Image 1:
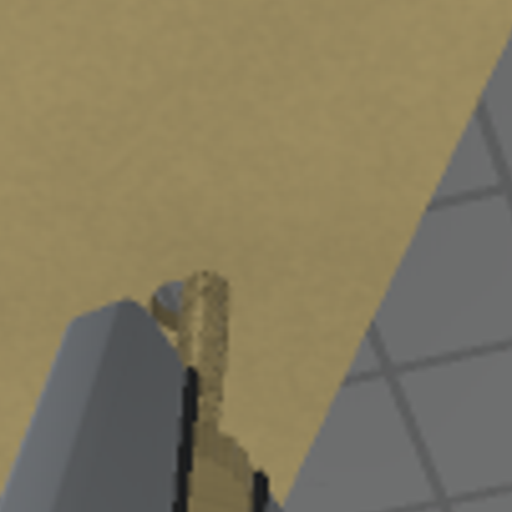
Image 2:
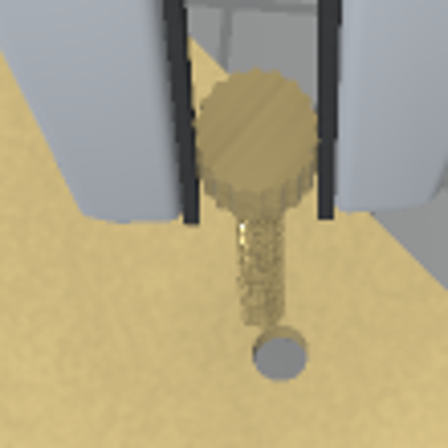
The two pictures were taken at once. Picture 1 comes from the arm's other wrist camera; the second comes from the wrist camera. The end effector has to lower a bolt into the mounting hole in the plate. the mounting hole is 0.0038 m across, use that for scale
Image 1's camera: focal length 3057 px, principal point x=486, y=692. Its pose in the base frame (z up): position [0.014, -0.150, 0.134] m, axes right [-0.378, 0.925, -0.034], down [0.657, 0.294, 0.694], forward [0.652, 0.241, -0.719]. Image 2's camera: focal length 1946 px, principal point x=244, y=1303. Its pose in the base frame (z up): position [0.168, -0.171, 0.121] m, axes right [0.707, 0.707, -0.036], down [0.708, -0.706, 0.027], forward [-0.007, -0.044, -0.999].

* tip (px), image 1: x=206, y=291
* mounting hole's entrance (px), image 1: x=181, y=307
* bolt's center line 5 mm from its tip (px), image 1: x=201, y=342
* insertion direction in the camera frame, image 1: [0.03, -0.69, 0.72]
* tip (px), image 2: x=262, y=309
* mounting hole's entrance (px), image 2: x=280, y=353
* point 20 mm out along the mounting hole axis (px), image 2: x=274, y=192
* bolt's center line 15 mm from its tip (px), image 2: x=258, y=178
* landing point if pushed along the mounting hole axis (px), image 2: x=262, y=317
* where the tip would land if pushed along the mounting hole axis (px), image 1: x=208, y=280
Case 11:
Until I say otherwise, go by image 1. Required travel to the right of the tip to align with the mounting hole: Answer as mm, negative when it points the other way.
-1.3
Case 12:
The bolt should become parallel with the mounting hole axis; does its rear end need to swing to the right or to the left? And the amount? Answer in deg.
left, 2°
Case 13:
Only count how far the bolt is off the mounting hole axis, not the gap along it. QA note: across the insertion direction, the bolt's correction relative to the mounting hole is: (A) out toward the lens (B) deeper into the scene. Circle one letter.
B
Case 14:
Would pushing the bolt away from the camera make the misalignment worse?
No
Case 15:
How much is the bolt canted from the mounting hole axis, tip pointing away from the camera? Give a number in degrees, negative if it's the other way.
1
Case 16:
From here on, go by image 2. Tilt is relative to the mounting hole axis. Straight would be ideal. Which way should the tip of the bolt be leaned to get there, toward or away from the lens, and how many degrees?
Away from the lens, 2°
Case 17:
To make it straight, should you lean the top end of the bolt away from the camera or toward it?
toward
